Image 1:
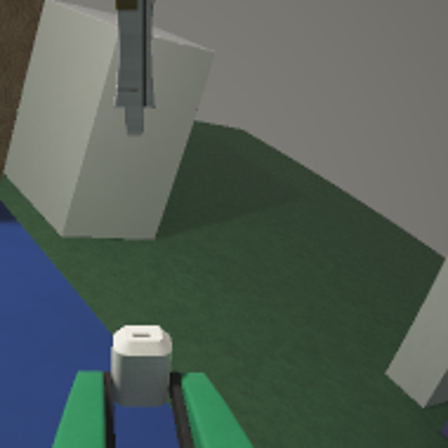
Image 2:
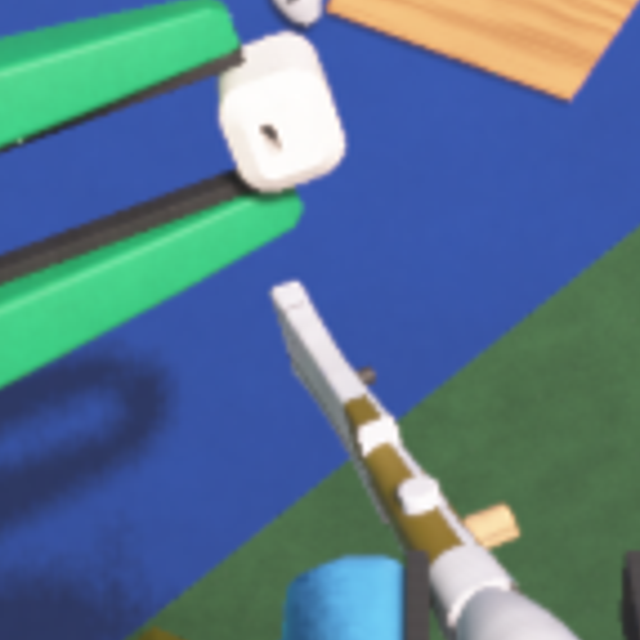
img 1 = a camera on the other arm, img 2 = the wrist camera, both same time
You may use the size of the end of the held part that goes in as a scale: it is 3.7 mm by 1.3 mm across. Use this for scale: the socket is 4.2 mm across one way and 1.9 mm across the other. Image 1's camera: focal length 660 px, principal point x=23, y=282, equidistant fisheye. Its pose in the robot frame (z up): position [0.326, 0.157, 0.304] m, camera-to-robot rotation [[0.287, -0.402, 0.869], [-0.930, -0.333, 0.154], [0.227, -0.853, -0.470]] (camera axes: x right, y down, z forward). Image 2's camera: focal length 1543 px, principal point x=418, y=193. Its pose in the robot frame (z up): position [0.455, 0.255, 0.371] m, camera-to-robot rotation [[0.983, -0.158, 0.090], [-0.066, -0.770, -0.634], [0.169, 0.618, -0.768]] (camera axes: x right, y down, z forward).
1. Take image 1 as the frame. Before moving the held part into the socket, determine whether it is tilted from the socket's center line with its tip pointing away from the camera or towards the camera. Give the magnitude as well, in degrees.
11° towards

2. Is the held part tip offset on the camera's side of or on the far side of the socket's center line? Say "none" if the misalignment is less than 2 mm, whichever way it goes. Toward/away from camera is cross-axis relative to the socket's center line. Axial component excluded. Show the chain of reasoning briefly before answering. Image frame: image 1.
Image 1: tip at x=134, y=135, socket at x=141, y=335
Image 2: tip at x=279, y=301, socket at x=271, y=139
Let g be the gap along the axis, d the offset away from image 1's camera, and s the offset to the right in image 1
s ≈ -3.1 mm
In image 1 it looks 38.8 mm out along the axis: 0.88 g + 0.48 d + 0.01 s = 38.8
In image 2 it looks -1.5 mm across the axis (right is positive): 0.99 d + 0.11 s = -1.5
Solving: g = 44.8 mm, d = -1.2 mm
Final answer: none

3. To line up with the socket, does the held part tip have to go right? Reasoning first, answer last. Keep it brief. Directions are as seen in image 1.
Tip at x=134, y=135, socket at x=141, y=335
Gap along the axis ≈ 44.9 mm
Pushed straight in, it lands at x=127, y=337
Its miss has a component of 13.9 px left
Scale that way ≈ 4.49 px/mm
Offset = 13.9 / 4.49 = 3.1 mm
Final answer: yes
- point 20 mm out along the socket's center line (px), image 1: x=145, y=251
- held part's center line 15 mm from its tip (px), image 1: x=134, y=59
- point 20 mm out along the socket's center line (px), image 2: x=283, y=211
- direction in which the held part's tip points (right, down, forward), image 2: [-0.33, -0.33, 0.89]
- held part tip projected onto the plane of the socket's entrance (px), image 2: x=254, y=116

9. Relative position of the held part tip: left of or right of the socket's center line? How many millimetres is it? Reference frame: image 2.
1.5 mm left

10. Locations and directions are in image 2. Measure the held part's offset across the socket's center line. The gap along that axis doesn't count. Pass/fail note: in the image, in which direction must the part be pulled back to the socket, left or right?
Right
